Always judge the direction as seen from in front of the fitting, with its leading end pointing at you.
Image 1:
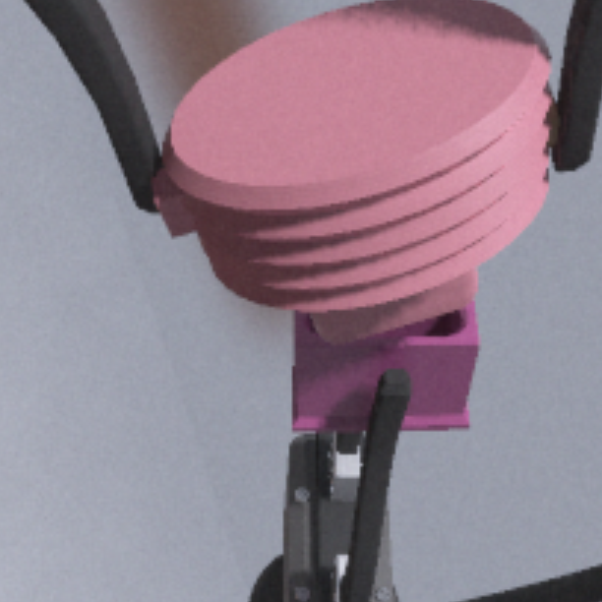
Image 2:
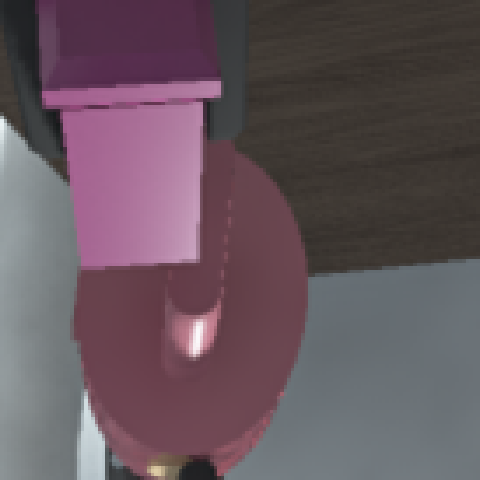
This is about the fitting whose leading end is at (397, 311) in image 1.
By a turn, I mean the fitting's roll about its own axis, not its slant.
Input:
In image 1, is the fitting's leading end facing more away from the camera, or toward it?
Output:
Away
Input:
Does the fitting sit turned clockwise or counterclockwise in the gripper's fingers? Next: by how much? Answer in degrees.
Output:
Clockwise, 9°
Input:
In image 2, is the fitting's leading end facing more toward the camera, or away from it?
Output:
Toward
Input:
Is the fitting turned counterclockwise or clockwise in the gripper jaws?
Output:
Clockwise
